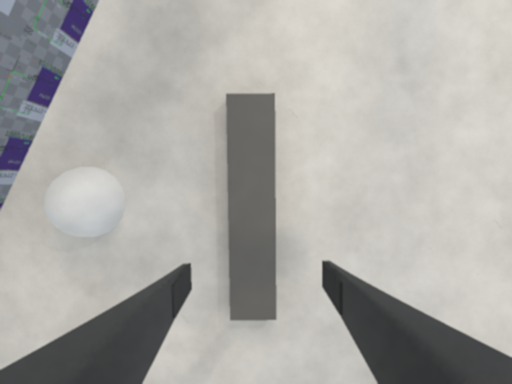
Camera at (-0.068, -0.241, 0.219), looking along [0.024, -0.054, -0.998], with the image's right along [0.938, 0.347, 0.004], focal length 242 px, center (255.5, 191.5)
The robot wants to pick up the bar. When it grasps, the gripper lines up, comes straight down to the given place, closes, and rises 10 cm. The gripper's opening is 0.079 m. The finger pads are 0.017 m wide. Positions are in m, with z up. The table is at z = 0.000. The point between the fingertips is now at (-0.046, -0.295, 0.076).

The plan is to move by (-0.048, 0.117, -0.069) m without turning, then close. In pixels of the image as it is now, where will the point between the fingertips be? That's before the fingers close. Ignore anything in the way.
(251, 99)

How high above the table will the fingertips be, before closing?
0.007 m

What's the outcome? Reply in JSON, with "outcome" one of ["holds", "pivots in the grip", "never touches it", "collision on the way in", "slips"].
{"outcome": "holds"}

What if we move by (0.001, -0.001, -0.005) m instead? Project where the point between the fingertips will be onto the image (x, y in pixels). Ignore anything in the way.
(258, 273)

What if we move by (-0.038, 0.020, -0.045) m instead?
(220, 211)

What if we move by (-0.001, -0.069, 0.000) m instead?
(217, 376)

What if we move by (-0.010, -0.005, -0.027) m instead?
(240, 261)
